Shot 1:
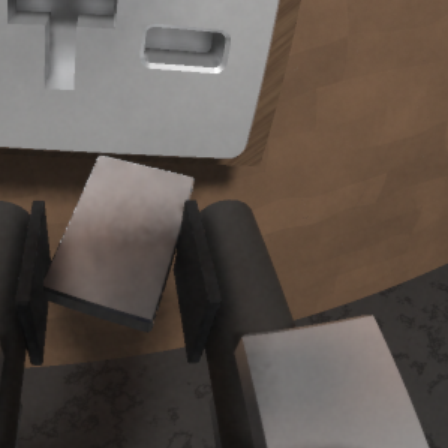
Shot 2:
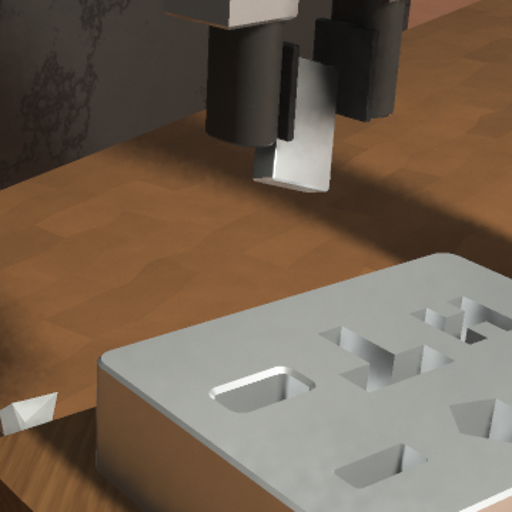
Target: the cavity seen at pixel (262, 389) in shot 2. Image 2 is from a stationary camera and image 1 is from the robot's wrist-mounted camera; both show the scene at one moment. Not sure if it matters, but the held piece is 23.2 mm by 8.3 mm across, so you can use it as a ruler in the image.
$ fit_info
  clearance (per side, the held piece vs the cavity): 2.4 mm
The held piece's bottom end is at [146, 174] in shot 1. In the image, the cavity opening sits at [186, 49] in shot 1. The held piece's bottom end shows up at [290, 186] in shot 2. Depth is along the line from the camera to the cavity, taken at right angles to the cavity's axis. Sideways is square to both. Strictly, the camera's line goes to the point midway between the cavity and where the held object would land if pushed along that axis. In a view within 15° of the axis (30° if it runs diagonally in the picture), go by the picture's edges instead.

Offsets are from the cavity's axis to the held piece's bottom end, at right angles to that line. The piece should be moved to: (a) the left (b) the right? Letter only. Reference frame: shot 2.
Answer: a

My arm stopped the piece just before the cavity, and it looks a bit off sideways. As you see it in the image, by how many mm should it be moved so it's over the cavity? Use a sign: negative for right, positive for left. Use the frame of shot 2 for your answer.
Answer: +3.0 mm

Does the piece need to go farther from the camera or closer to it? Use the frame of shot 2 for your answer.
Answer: Closer to the camera, by 22.5 mm.

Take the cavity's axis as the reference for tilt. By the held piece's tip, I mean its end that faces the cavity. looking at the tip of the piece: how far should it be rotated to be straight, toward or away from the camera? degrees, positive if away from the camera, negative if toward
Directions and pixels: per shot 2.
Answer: +27.7°

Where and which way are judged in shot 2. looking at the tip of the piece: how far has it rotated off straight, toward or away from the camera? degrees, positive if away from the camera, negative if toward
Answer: -27.7°

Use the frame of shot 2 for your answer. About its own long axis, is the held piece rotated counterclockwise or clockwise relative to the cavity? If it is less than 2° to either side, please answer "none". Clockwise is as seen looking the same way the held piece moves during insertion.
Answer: counterclockwise
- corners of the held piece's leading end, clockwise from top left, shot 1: [101, 155], [192, 177], [189, 193], [103, 172]
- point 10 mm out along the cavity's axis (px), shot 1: [191, 59]
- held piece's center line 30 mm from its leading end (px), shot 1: [104, 288]
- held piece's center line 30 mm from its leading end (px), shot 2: [300, 80]
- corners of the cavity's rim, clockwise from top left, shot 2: [209, 392], [284, 367], [314, 385], [238, 412]
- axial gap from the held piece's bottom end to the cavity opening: 53.4 mm
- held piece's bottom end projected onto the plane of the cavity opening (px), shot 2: [276, 353]
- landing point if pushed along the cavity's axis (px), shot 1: [131, 84]

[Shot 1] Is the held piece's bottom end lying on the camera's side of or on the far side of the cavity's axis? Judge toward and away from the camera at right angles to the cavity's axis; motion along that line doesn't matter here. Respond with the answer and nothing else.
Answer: far side

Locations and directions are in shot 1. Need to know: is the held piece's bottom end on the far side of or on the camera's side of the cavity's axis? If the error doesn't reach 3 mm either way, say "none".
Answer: far side
